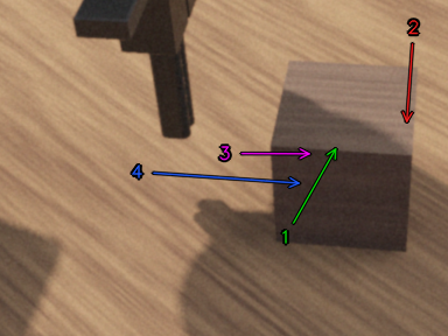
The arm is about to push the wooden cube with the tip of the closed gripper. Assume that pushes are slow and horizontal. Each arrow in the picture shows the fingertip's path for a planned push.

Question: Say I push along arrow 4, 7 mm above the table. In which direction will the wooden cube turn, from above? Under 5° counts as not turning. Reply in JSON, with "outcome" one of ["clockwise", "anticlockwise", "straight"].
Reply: {"outcome": "straight"}
